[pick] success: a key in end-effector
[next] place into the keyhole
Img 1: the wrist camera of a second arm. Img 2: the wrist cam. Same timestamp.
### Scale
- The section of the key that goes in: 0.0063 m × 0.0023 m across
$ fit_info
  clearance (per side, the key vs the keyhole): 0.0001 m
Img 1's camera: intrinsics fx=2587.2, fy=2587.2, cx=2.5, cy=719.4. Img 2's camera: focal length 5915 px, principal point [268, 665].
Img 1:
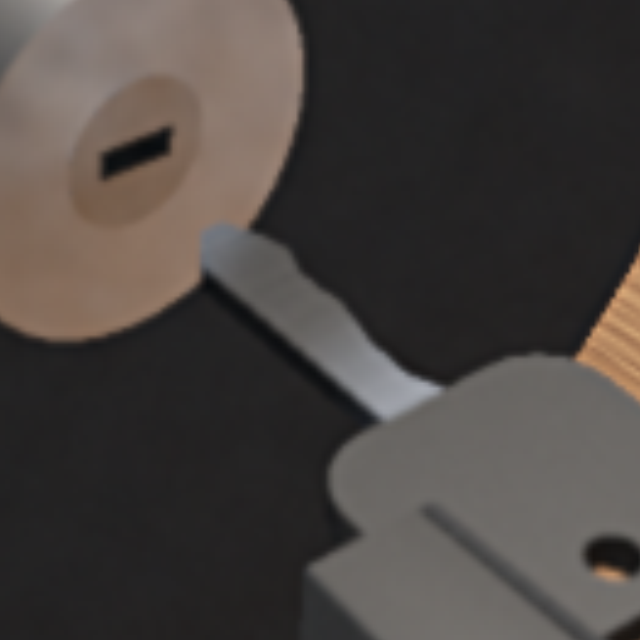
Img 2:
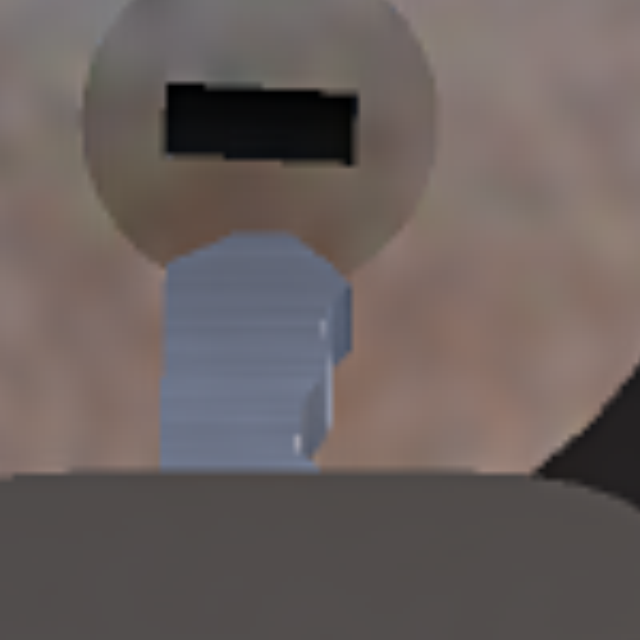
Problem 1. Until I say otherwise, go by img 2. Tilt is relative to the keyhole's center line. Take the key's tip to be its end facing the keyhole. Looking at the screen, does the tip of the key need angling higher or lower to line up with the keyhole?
Lower

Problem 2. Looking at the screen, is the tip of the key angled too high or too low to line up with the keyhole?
Too high

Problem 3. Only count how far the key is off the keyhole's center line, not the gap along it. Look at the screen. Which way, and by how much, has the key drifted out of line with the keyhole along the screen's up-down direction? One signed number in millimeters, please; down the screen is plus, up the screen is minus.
+3 mm

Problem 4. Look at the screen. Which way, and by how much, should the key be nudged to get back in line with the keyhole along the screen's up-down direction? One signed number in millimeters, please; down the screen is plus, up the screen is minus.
-3 mm

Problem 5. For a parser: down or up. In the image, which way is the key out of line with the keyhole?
down

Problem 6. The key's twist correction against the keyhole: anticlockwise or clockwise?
The twist correction is clockwise.
